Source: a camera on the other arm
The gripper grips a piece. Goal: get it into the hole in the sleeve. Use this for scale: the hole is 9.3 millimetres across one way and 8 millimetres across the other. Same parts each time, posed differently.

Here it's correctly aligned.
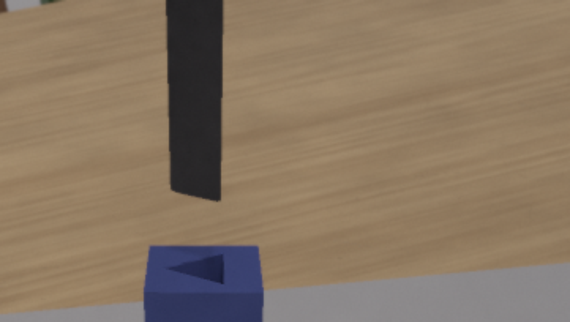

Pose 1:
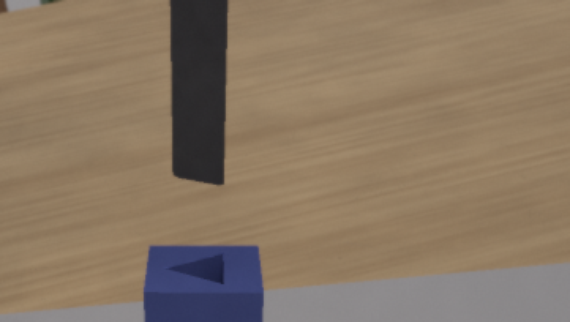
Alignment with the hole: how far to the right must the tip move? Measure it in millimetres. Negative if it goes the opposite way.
-0.2
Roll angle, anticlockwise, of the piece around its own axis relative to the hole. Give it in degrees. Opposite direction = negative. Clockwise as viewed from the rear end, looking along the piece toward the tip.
4
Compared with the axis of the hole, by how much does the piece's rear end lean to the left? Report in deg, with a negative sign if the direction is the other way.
0
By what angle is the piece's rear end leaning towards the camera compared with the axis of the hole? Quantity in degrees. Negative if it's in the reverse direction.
0
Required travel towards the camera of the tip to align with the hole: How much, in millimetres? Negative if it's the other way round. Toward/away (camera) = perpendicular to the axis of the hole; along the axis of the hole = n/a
4.1

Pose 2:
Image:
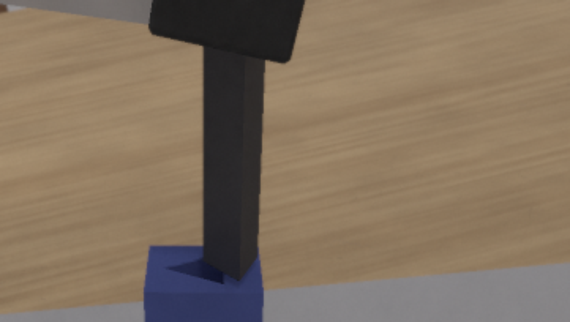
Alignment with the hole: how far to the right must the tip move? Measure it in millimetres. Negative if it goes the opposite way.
-4.0
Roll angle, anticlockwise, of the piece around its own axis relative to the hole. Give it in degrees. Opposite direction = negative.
-21
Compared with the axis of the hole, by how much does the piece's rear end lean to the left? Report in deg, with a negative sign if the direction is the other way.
0
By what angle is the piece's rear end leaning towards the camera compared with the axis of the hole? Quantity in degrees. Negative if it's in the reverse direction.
0
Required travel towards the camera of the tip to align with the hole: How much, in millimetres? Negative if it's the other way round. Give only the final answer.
-2.2

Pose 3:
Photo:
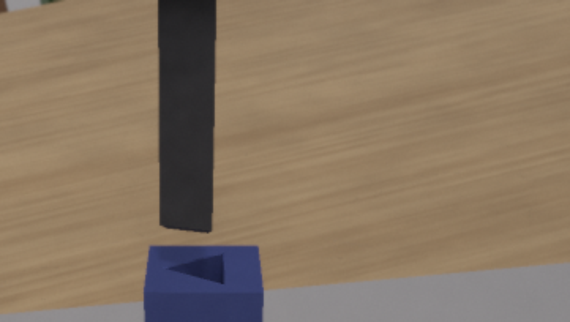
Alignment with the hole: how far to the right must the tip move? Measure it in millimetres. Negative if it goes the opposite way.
1.5
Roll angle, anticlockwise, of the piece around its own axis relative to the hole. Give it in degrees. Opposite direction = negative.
7
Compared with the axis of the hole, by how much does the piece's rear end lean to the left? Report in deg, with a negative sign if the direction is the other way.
-1
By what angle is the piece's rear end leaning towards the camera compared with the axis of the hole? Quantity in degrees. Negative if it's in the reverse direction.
-11
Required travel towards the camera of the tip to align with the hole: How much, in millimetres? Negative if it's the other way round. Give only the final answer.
-1.0

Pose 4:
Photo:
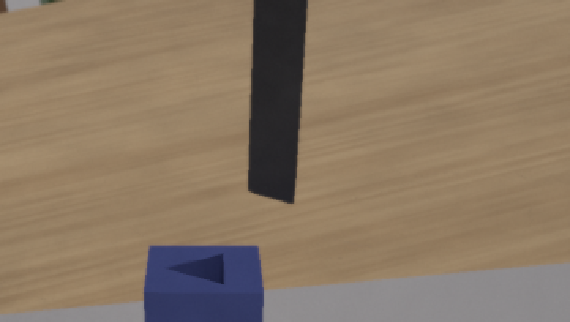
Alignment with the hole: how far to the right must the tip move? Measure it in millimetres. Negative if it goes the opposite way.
-10.0
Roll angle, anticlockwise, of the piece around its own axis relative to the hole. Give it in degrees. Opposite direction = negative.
-7
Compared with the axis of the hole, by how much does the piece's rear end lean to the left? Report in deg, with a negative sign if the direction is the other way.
0
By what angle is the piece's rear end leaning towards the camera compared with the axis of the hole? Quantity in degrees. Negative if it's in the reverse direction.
0
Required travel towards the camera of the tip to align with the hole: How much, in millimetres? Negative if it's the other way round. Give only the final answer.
6.3

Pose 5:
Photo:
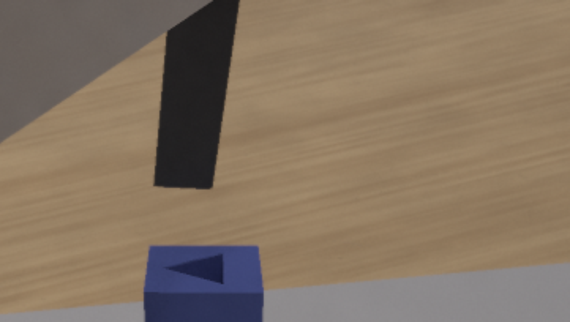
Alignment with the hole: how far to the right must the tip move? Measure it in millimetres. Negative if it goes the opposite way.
2.9
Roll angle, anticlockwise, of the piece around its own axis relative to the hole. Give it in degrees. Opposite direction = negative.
36
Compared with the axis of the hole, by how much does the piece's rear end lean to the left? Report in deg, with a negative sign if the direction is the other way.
-6
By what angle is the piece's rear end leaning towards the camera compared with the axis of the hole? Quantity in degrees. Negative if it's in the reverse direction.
12
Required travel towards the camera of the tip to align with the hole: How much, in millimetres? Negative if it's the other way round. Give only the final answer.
-0.1

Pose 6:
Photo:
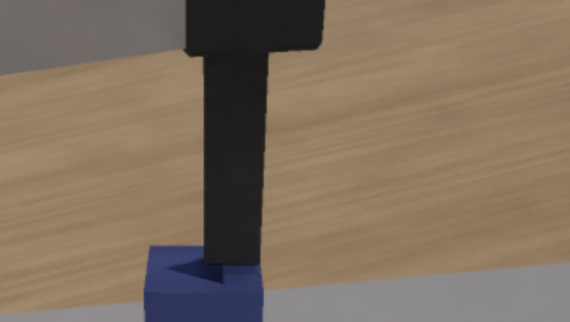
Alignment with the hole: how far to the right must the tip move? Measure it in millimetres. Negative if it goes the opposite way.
-3.8
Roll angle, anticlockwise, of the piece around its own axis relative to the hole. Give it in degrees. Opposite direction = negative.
29
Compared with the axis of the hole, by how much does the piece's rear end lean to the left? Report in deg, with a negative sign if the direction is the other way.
0
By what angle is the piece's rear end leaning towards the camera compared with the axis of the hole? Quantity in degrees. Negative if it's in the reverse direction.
0
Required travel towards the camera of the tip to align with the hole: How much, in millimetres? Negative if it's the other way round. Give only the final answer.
-0.9

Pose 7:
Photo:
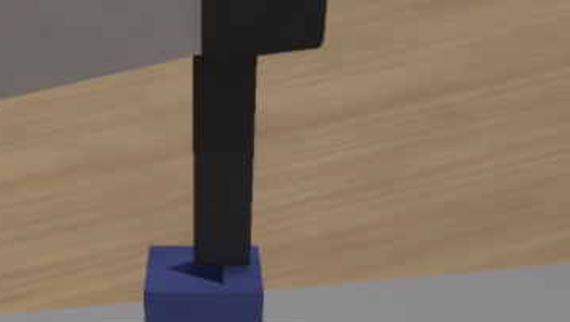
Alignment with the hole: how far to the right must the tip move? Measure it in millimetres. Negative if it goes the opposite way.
-2.5
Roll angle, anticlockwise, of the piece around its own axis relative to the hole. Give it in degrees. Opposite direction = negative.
27
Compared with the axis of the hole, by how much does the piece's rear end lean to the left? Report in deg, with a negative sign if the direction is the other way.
0
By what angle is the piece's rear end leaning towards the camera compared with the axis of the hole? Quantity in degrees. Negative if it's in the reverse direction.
0
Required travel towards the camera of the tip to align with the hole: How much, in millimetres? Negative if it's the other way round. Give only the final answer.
-0.1
